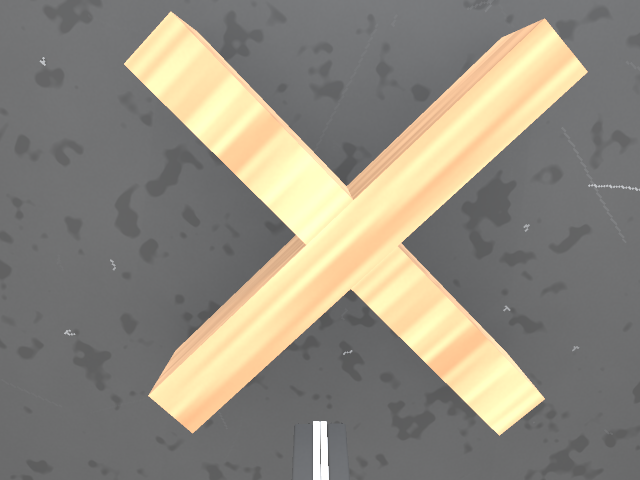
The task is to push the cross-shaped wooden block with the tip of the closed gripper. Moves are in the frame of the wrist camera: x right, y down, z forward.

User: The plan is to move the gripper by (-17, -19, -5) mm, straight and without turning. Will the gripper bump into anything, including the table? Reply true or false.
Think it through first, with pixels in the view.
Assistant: Path of the gripper's tip: (320, 435) to (251, 366)
Height above the table: 16 mm to 16 mm
After 19 mm, a finger hits the cross-shaped wooden block at (244, 374).
Answer: true
